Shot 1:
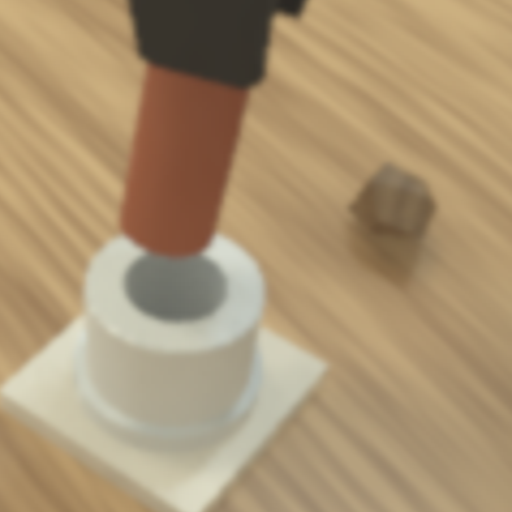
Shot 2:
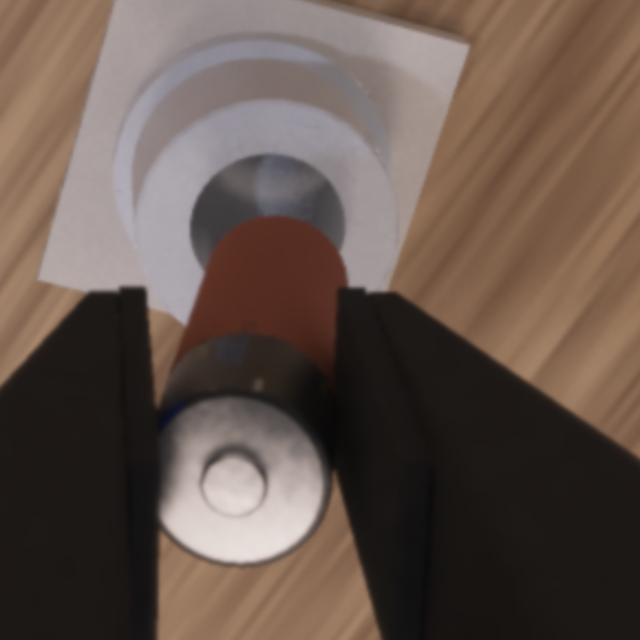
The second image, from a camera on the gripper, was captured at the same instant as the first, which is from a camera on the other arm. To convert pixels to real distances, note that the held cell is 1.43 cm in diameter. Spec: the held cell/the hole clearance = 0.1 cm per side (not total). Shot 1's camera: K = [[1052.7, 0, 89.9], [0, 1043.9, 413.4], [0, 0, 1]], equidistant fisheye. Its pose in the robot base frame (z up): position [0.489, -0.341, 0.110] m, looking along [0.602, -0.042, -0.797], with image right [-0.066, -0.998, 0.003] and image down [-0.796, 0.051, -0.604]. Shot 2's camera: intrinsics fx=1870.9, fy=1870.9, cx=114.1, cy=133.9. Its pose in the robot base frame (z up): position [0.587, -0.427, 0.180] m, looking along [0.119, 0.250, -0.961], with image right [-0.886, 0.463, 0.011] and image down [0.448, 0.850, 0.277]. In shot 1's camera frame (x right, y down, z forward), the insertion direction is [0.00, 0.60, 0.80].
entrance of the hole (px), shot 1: [175, 284]
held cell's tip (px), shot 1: [166, 229]
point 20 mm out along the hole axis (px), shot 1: [184, 185]
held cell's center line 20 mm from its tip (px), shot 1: [190, 113]
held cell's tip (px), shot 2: [276, 283]
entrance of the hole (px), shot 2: [267, 228]
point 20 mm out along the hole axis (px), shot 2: [286, 297]
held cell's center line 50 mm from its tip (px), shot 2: [234, 480]
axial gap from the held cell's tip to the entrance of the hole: 10.6 mm
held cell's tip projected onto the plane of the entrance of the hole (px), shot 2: [266, 248]
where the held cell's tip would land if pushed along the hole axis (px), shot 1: [162, 279]
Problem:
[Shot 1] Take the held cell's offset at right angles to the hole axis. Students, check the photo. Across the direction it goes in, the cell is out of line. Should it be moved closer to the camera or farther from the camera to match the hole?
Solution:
Closer
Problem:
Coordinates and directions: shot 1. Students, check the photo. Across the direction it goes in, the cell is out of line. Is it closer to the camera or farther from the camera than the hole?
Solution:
Farther
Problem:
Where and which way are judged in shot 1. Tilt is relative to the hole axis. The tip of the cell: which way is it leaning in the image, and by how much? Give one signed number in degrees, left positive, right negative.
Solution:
6.2°
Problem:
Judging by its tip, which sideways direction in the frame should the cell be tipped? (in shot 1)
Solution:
Right
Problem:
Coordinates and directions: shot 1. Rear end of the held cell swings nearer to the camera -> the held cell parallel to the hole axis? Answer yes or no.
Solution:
yes
